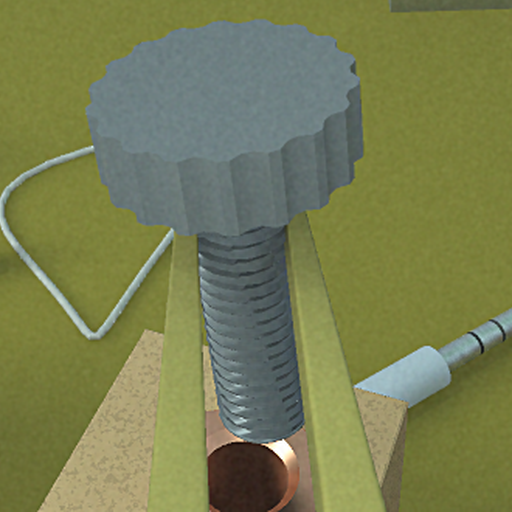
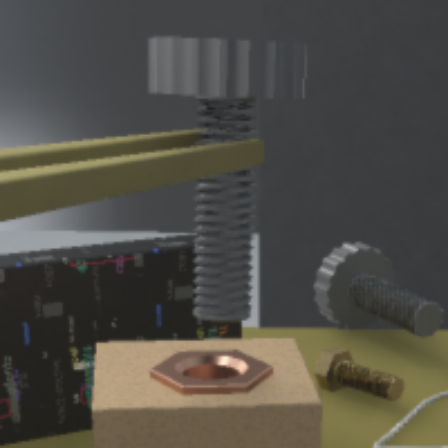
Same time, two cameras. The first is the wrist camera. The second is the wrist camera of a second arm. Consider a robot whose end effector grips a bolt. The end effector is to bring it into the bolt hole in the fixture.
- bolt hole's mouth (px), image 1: (243, 471)
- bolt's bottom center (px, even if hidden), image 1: (265, 410)
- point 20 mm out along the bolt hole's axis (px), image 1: (239, 399)
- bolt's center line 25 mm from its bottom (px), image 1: (250, 301)
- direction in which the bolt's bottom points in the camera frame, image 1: [0.15, 0.83, 0.54]
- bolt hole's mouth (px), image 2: (211, 367)
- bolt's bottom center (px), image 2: (222, 316)
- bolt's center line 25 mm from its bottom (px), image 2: (224, 218)
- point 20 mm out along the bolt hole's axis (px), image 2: (210, 294)
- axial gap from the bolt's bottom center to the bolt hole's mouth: 15 mm
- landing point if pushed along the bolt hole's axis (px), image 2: (223, 370)
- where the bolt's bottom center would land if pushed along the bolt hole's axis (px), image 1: (266, 464)

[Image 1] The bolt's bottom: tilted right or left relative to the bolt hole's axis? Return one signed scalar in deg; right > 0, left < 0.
4

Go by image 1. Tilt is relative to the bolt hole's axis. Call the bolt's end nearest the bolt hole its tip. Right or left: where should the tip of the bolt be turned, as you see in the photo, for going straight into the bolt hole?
left

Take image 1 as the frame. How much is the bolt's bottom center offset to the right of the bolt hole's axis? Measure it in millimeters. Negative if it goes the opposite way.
4

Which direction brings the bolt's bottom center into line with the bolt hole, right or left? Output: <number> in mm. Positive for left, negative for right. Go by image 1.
4

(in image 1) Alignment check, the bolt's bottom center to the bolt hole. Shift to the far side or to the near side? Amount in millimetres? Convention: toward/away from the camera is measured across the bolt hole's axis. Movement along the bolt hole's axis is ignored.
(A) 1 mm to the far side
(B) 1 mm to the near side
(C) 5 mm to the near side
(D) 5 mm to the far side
B

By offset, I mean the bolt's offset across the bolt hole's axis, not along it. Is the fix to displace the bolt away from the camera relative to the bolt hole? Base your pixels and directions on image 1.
No

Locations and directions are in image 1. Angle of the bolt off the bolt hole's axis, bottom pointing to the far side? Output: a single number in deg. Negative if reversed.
-4

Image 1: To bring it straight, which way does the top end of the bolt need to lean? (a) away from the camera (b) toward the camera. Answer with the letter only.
b

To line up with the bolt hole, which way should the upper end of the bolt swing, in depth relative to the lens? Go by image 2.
Toward the lens

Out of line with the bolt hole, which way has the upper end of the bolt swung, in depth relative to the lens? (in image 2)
Away from the lens

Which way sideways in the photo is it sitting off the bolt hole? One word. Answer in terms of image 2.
right

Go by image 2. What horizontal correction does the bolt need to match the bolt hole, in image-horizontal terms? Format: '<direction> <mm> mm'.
left 3 mm
